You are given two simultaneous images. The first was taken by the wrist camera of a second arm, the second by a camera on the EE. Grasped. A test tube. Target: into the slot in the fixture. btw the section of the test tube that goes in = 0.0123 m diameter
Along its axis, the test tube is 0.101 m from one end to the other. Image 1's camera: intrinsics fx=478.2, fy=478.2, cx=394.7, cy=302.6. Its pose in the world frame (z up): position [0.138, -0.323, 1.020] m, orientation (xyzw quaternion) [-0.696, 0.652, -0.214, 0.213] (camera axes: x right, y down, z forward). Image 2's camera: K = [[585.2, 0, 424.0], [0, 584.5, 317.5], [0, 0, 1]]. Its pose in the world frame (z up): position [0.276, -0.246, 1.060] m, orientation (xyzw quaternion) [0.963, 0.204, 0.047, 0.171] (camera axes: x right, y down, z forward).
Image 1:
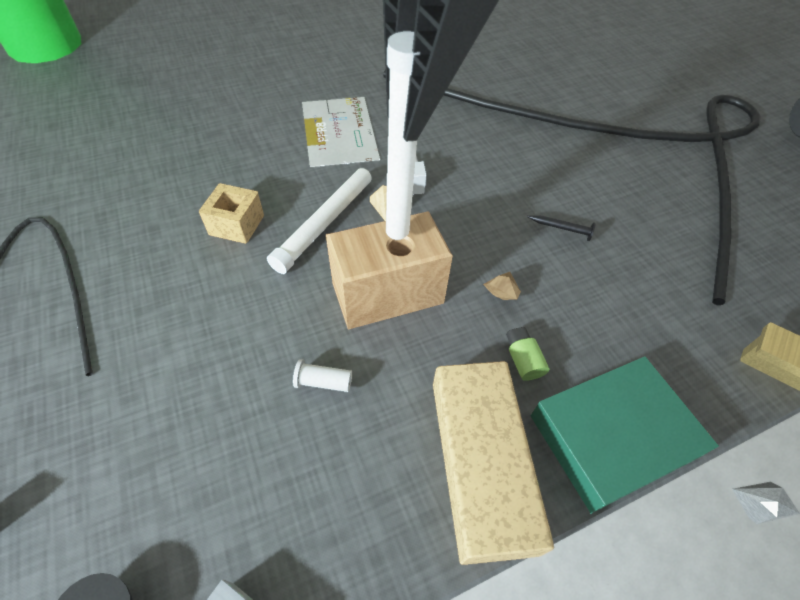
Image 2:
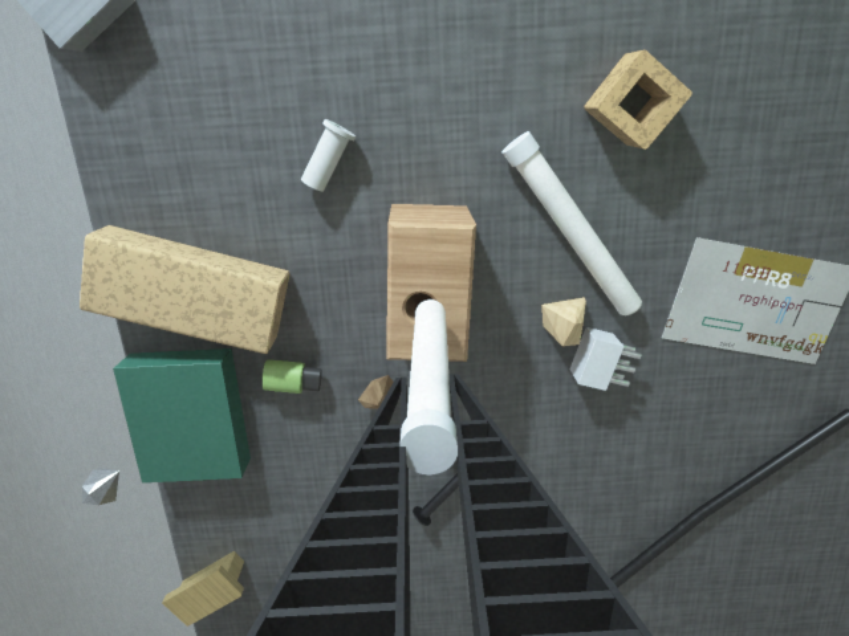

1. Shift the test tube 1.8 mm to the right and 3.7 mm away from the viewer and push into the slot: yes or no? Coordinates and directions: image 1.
No. That move goes the wrong way. Shift the test tube 1.8 mm to the right and 3.7 mm toward the viewer. Then guide it straight in.
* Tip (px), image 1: (397, 231)
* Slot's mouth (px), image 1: (400, 245)
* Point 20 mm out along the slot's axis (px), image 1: (401, 218)
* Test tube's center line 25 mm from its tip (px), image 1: (399, 197)
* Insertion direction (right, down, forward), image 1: [-0.02, 0.58, 0.82]
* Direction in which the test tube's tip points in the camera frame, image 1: [-0.03, 0.55, 0.84]
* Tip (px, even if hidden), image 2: (430, 313)
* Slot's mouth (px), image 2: (420, 308)
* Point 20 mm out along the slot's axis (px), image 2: (421, 325)
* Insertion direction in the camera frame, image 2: [-0.02, -0.35, 0.94]
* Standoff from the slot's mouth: 6.7 mm
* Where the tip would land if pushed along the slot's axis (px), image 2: (430, 307)
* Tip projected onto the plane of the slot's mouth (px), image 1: (397, 240)
